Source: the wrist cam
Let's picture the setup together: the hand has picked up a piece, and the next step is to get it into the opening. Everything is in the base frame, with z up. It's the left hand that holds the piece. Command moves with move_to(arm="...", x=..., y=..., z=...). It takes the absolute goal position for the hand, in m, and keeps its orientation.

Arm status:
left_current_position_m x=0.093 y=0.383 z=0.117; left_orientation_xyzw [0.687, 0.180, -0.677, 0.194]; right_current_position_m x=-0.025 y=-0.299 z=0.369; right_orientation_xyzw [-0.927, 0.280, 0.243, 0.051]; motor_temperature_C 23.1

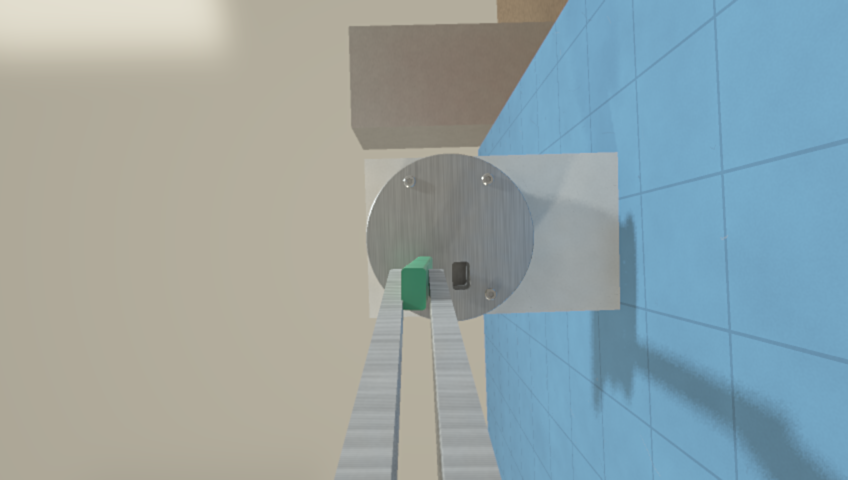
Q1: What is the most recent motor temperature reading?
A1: 23.1 C
